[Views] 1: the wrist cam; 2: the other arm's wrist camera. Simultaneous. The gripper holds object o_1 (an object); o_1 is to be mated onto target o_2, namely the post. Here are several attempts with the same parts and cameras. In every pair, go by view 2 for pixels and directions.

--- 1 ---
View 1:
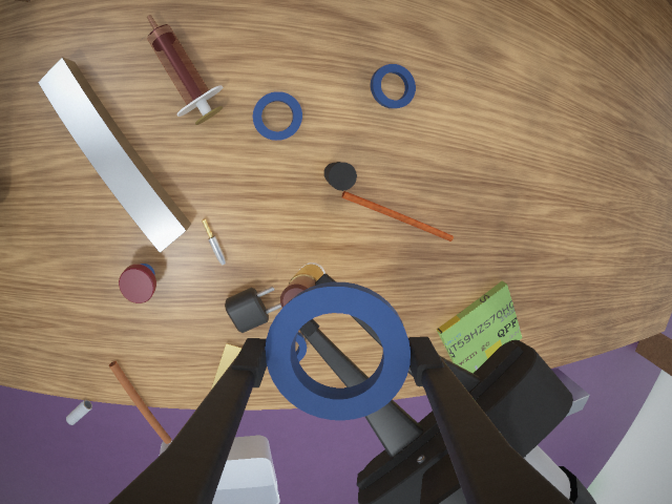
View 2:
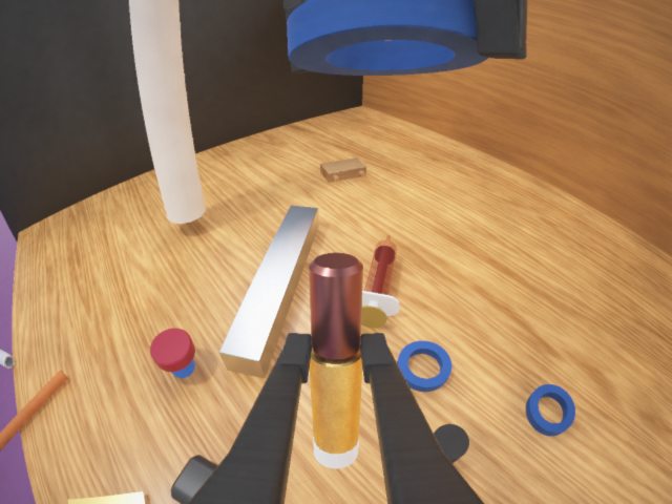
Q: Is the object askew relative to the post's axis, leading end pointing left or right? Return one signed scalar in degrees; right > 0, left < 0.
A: 3.1
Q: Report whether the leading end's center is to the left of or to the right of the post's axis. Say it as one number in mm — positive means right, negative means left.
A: 12.4
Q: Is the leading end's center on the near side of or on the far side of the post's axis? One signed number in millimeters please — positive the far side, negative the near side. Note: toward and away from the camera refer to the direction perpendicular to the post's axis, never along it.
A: -15.6

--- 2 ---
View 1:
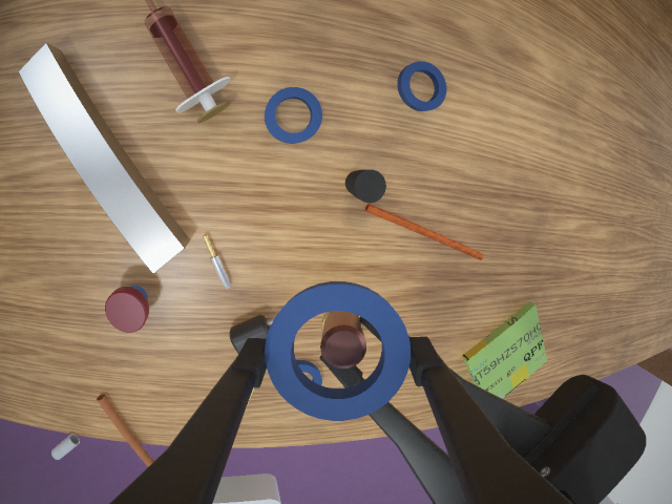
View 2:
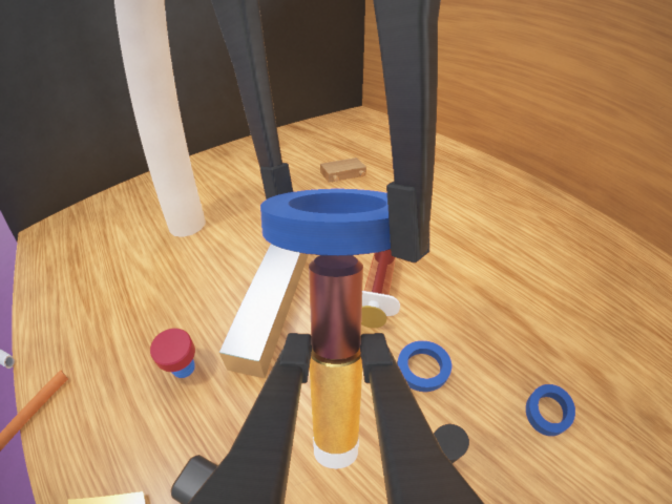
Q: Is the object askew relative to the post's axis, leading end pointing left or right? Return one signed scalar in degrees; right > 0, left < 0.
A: 0.1
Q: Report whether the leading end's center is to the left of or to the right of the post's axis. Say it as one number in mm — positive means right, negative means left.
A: 0.4
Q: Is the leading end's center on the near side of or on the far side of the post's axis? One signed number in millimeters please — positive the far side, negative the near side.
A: 3.2

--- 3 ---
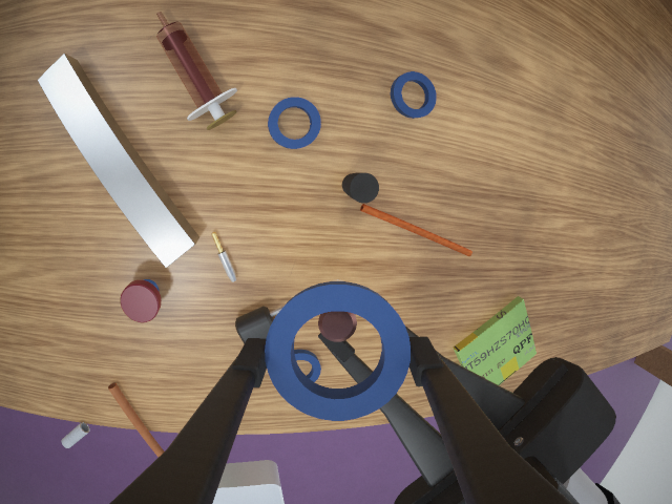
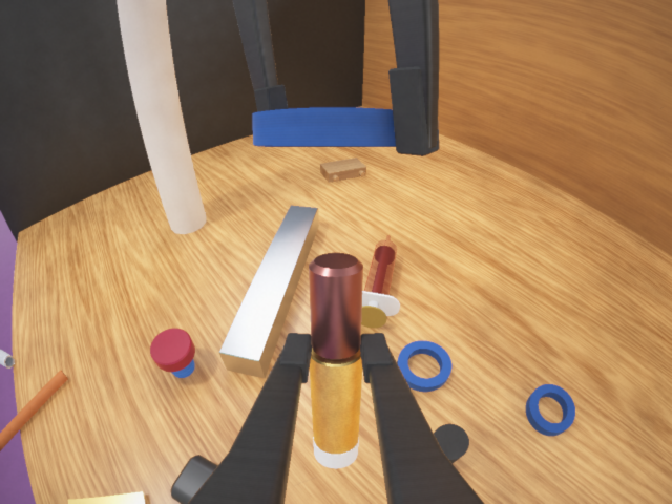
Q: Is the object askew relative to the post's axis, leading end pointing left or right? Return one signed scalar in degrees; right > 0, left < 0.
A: 0.0
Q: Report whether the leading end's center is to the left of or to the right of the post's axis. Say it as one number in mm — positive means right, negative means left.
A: 0.0
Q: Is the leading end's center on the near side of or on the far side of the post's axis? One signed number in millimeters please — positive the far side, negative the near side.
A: 0.0

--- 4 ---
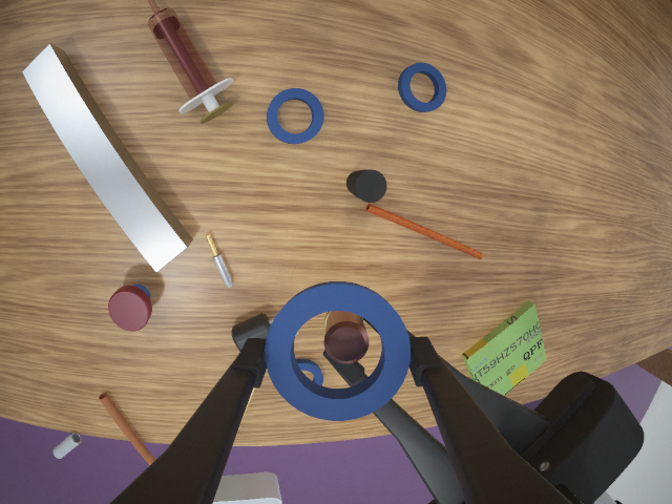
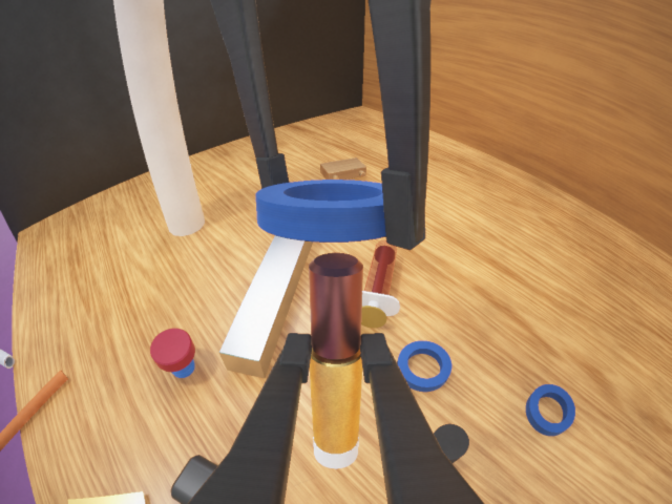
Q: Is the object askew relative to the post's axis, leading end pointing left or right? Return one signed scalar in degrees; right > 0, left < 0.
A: -0.2
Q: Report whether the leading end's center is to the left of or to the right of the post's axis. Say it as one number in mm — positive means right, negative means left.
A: -0.8
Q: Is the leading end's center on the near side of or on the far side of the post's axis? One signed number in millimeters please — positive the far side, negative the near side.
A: 3.5
